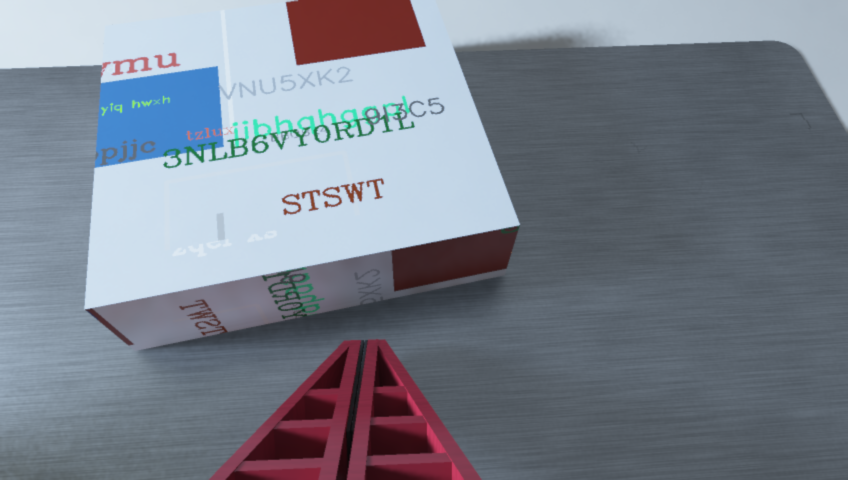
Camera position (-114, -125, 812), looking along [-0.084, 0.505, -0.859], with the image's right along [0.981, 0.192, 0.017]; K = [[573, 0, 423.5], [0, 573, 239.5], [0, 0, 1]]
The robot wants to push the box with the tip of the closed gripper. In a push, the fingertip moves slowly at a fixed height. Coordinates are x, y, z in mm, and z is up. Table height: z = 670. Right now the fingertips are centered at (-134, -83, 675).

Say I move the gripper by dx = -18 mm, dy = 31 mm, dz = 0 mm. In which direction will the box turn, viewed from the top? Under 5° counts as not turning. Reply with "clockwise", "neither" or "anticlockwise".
neither

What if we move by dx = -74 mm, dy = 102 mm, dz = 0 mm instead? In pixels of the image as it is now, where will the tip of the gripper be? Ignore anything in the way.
(228, 43)
